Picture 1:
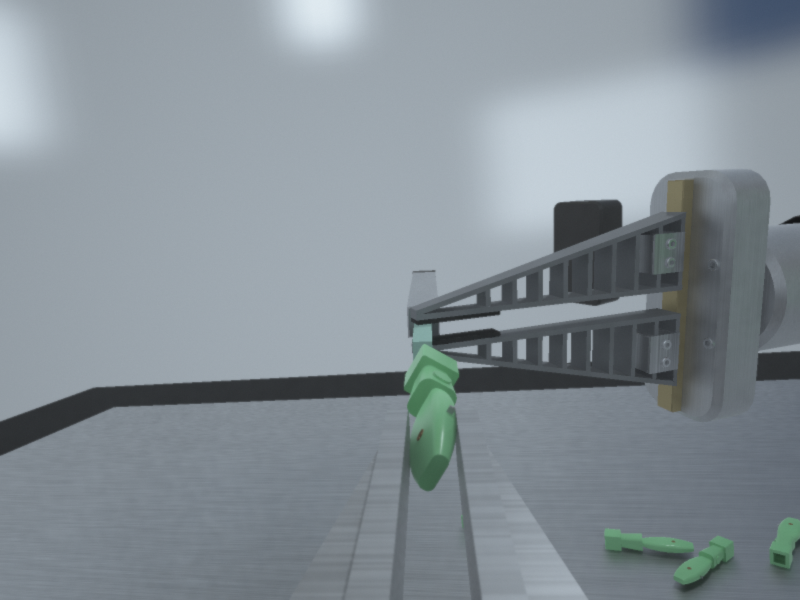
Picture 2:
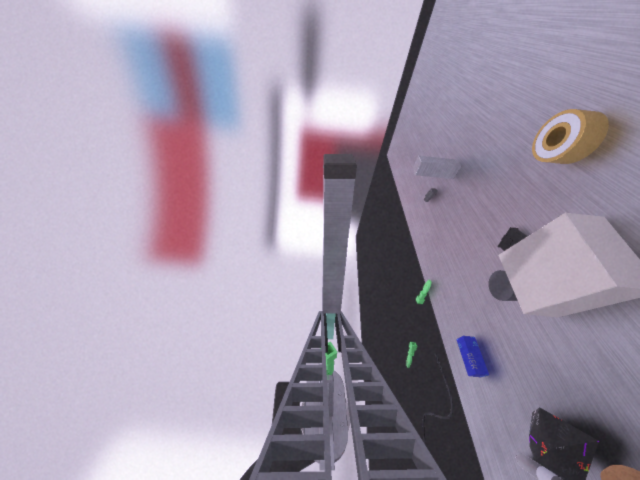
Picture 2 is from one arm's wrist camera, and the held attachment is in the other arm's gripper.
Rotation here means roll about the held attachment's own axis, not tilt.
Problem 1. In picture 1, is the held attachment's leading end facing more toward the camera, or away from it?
Away
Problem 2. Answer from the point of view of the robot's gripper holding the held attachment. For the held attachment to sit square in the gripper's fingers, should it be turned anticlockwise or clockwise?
Anticlockwise
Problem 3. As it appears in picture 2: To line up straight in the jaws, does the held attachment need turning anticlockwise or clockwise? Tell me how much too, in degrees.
Clockwise, 31°
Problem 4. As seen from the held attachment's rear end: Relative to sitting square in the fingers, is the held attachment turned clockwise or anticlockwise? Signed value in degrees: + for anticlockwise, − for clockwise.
-31
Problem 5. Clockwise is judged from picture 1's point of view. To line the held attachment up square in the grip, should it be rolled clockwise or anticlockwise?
Anticlockwise
